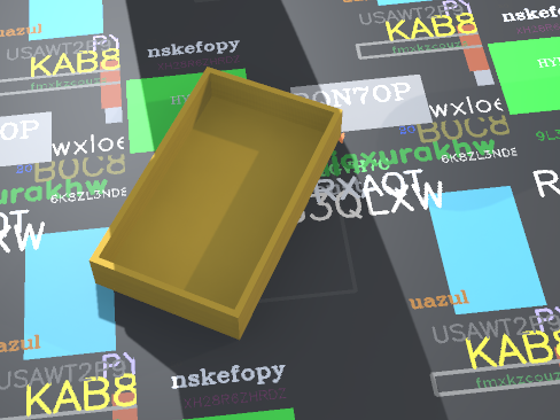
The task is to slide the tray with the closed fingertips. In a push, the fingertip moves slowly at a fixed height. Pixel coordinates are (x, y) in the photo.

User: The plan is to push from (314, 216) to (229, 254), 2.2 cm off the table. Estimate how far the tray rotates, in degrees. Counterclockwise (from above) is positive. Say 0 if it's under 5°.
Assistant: -17
